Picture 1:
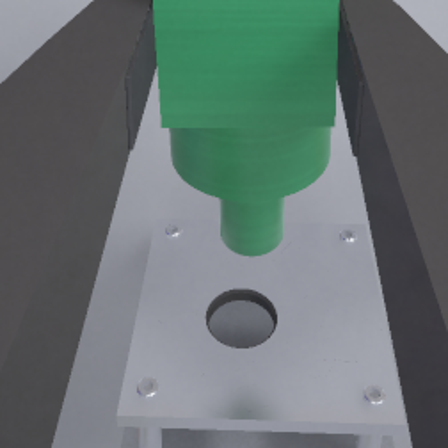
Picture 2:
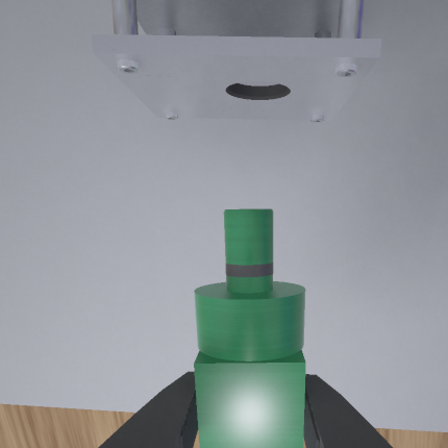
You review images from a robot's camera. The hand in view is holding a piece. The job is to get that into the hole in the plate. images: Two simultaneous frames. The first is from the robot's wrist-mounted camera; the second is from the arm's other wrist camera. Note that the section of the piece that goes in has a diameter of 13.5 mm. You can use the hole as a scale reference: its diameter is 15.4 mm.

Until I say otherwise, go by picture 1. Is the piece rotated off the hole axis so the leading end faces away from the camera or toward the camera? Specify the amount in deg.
0 deg
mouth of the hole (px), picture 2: [258, 91]
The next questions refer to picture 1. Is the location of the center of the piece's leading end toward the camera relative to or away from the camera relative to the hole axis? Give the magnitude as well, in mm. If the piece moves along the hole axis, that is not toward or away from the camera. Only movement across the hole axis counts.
4.8 mm toward
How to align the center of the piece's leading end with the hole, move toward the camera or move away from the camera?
away
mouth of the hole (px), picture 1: [241, 317]
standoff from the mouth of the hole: 28.5 mm
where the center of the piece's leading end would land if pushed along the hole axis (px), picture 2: [250, 85]
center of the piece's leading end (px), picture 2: [248, 209]
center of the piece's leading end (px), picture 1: [252, 233]
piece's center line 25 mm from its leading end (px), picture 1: [250, 133]
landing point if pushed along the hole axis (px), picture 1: [249, 334]
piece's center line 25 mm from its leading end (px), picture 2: [250, 300]
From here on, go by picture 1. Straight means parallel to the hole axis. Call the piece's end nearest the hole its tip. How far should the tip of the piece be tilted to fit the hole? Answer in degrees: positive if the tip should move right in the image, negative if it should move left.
-2°
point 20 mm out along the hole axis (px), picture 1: [243, 248]
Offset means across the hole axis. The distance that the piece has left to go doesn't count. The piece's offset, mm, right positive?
1.9 mm
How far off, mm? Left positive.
-1.9 mm
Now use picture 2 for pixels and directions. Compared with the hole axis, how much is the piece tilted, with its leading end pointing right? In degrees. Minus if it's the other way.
-2
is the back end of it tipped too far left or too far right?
right
